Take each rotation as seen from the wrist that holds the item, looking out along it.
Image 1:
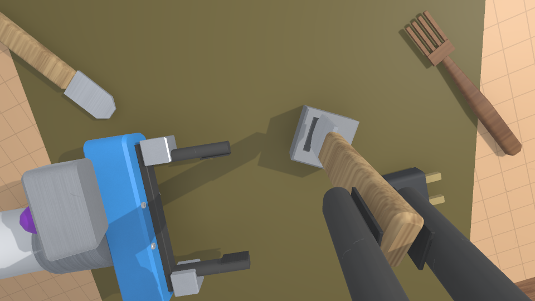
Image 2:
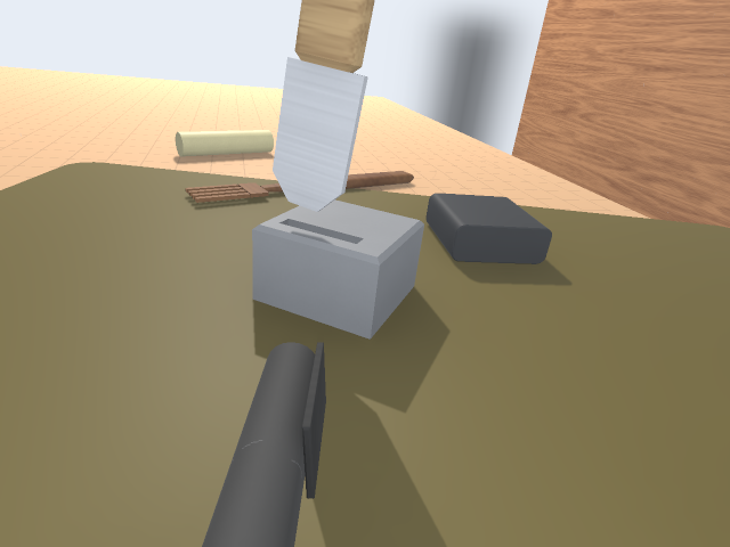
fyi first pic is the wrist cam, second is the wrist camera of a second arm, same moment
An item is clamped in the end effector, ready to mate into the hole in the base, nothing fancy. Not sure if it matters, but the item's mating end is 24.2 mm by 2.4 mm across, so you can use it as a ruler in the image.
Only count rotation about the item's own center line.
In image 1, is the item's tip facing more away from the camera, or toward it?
Away

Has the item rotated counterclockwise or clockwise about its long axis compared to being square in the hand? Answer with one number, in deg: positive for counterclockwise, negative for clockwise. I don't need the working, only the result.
-16

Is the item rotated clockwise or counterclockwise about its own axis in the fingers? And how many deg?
16 degrees clockwise
